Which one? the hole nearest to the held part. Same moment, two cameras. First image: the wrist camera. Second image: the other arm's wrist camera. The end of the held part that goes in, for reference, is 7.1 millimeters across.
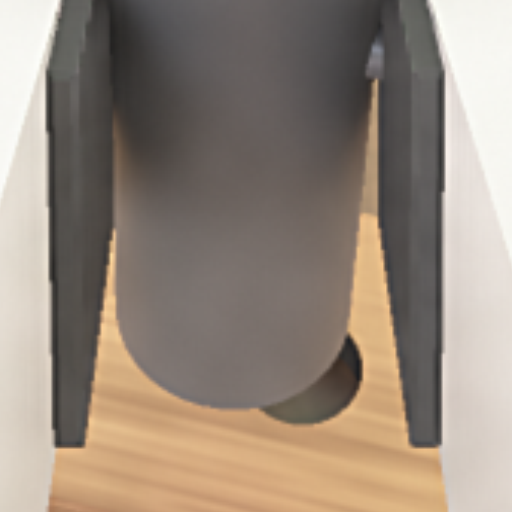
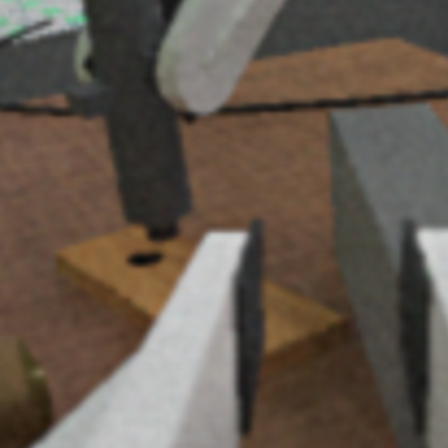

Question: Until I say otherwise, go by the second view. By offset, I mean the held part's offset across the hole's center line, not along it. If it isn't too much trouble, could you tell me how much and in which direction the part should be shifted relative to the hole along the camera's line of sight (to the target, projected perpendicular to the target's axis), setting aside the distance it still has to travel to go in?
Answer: 2.2 mm away from the camera
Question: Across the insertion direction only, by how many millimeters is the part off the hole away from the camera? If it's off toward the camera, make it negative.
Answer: -2.2 mm
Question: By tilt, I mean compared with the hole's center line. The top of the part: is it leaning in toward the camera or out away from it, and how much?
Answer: In toward the camera, 2.1 degrees
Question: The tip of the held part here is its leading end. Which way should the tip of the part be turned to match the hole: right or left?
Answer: Left
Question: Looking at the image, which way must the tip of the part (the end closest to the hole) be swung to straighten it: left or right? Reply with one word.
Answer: left
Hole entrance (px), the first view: [301, 367]
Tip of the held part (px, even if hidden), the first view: [231, 351]
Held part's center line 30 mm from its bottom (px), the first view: [242, 74]
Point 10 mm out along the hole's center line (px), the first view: [303, 298]
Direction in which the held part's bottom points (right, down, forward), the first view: [-0.02, 0.66, 0.75]
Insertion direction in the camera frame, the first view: [0.01, 0.60, 0.80]
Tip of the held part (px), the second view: [163, 235]
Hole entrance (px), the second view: [144, 258]
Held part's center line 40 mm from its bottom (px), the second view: [128, 50]
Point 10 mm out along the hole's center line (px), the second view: [139, 215]
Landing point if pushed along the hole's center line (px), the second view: [166, 260]
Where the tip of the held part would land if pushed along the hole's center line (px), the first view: [231, 390]
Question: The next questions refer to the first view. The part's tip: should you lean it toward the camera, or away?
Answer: away
